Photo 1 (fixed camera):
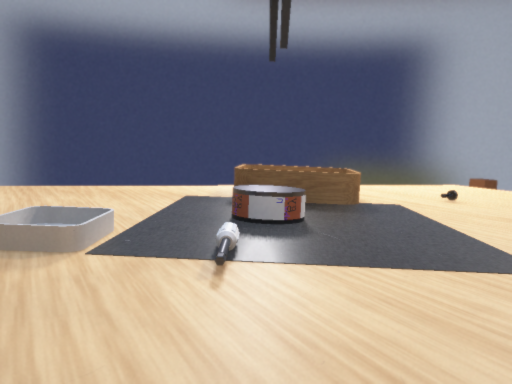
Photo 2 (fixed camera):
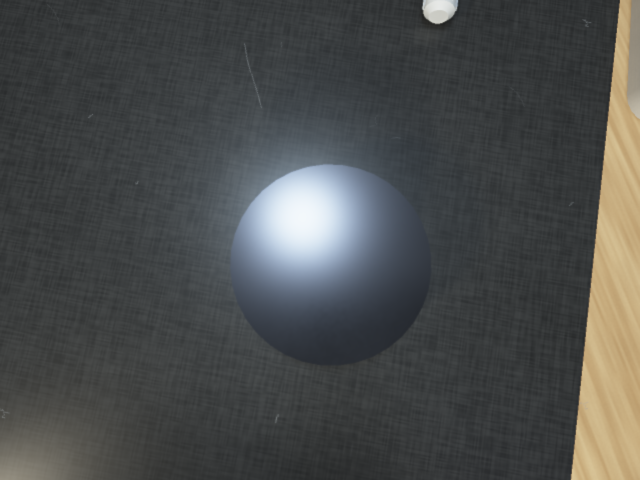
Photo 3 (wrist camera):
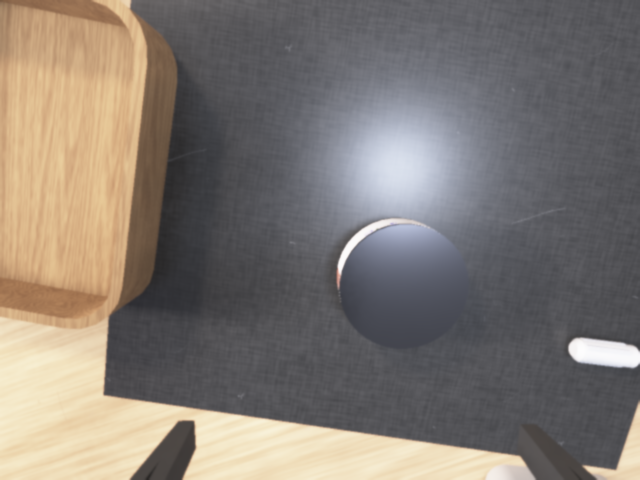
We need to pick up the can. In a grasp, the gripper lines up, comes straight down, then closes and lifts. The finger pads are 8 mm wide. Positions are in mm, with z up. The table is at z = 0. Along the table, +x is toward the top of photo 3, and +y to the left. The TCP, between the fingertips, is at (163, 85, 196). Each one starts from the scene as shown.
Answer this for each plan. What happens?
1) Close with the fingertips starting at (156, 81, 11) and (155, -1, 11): A finger hits the can on the way in.
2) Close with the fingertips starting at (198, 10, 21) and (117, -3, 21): It slips out as the fingers close.
